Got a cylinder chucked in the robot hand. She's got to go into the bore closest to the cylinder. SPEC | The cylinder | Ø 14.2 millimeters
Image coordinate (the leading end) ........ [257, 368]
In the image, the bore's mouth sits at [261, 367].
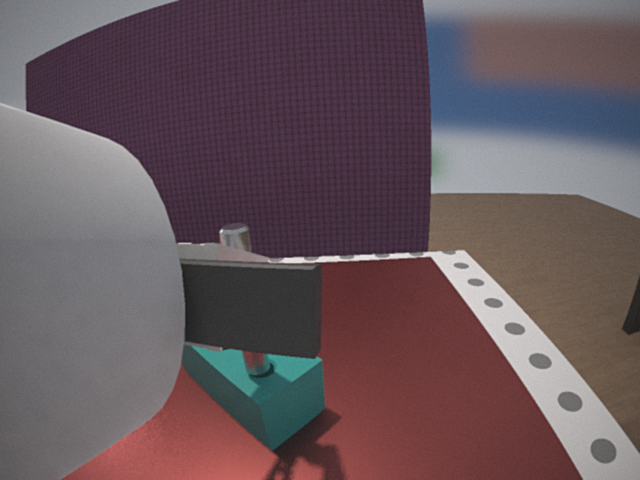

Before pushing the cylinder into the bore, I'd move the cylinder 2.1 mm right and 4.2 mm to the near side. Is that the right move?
No. That move goes the wrong way. Move the cylinder 2.1 mm right and 4.2 mm to the far side. Then slide it straight in.
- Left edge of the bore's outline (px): [248, 369]
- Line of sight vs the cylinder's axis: 50 deg
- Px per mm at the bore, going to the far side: 1.1
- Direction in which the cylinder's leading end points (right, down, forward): [0.05, 0.94, 0.32]
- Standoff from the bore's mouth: 3.1 mm
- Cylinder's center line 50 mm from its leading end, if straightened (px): [243, 292]
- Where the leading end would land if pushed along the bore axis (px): [258, 372]
